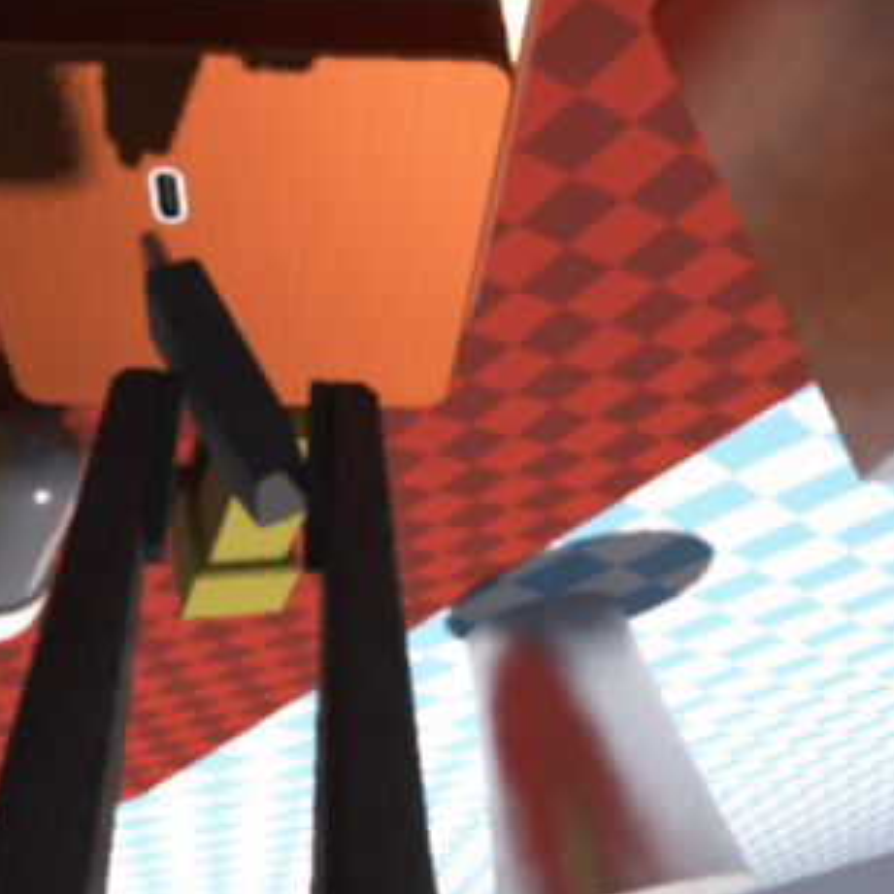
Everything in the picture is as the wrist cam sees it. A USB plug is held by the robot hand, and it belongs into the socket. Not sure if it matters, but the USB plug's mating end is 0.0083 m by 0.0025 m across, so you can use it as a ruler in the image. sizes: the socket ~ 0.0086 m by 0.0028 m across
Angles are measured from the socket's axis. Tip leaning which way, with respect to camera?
Away from the camera.
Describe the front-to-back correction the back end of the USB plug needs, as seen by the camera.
Leaning away from the camera
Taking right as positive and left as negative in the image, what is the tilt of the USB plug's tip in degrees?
-24°
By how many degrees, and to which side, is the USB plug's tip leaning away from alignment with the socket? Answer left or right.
24 degrees, left
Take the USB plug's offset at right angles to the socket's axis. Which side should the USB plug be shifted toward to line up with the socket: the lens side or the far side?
the far side
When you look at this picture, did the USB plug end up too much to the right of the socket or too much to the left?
left
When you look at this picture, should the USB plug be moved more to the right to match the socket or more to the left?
right
